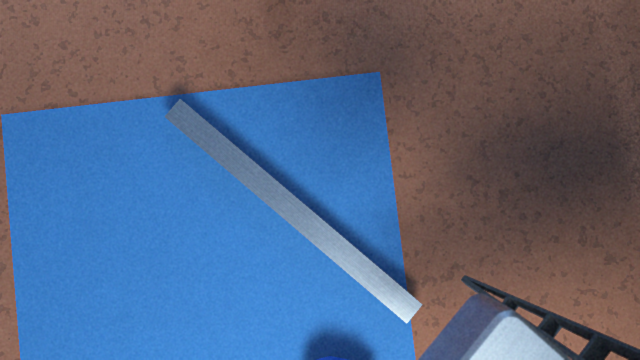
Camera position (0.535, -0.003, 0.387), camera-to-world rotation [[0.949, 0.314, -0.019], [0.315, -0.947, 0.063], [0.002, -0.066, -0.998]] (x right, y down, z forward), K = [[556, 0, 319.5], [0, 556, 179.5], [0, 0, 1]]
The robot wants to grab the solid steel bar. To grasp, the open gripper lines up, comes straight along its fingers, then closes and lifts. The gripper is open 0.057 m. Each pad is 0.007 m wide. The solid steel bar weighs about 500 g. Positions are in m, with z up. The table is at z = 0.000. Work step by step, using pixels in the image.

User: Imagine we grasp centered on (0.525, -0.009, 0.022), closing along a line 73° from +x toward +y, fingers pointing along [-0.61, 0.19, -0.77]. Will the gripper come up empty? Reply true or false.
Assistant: Open fingertips: (275, 256) and (326, 185)
Their height above the table: 0.022 m
Way in: clear.
Between the pads: nothing. They close 0.002 m short of it.
Answer: true
